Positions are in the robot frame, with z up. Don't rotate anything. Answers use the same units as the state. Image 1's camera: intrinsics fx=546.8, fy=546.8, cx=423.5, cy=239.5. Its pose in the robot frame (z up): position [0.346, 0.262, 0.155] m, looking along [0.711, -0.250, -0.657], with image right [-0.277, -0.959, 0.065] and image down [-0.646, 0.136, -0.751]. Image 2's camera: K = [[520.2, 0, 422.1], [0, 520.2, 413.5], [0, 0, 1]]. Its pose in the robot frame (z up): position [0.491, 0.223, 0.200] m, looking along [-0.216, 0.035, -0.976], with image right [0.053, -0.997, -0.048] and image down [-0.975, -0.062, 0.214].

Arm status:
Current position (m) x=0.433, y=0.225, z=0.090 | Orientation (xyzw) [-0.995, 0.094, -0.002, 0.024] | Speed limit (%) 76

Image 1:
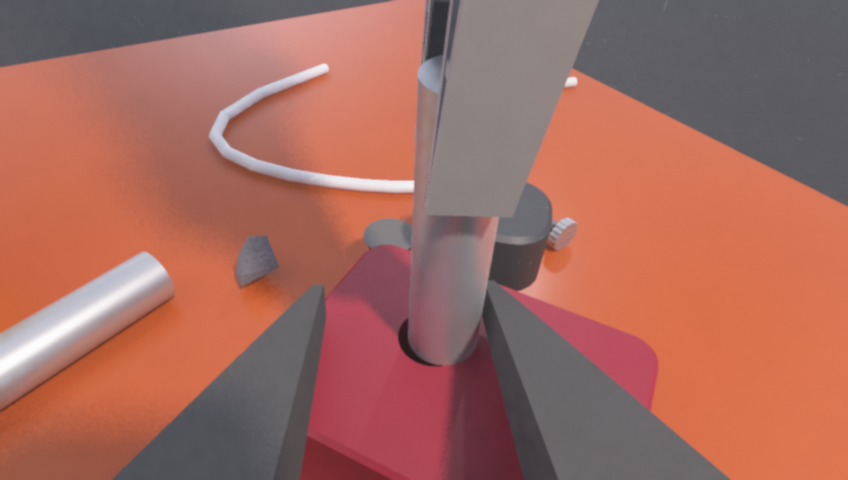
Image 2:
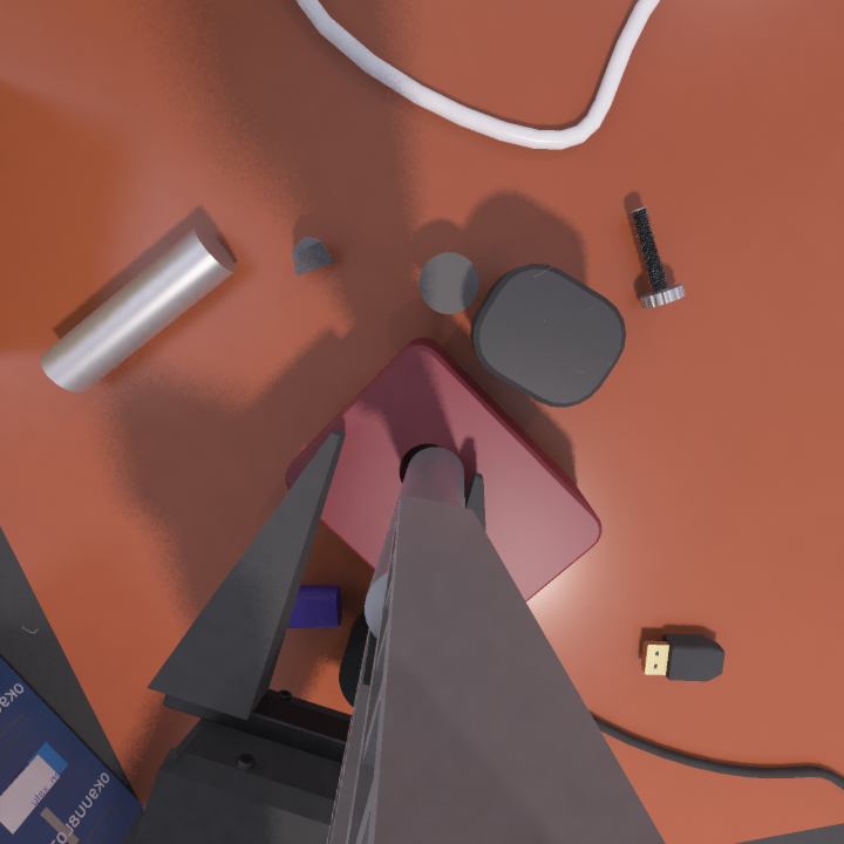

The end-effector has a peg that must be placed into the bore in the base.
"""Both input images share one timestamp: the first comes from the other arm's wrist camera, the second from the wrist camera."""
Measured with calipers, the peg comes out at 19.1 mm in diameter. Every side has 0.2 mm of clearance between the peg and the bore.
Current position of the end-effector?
x=0.433, y=0.225, z=0.090
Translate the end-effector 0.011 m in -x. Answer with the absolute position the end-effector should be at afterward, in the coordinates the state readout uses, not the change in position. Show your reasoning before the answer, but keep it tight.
Now at x=0.433, y=0.225, z=0.090
Move by x=-0.011, y=0.000, z=0.000
x: 0.433 - 0.011 = 0.422
y: 0.225 + 0.000 = 0.225
z: 0.090 + 0.000 = 0.090
=> x=0.422, y=0.225, z=0.090
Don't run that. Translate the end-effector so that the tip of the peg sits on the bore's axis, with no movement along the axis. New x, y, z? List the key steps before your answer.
Now at x=0.433, y=0.225, z=0.090
Move by x=0.001, y=0.003, z=0.000
x: 0.433 + 0.001 = 0.434
y: 0.225 + 0.003 = 0.228
z: 0.090 + 0.000 = 0.090
=> x=0.434, y=0.228, z=0.090
